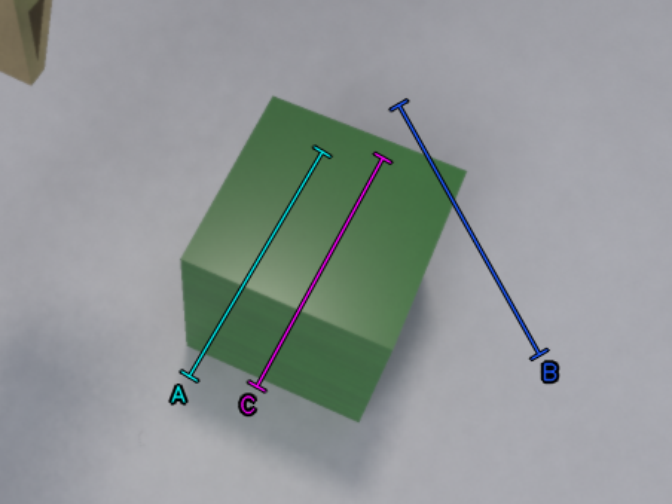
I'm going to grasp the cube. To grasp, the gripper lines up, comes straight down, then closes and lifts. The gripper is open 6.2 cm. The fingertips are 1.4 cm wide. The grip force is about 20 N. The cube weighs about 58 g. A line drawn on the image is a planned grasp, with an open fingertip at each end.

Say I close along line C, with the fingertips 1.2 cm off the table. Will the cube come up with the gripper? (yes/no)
yes
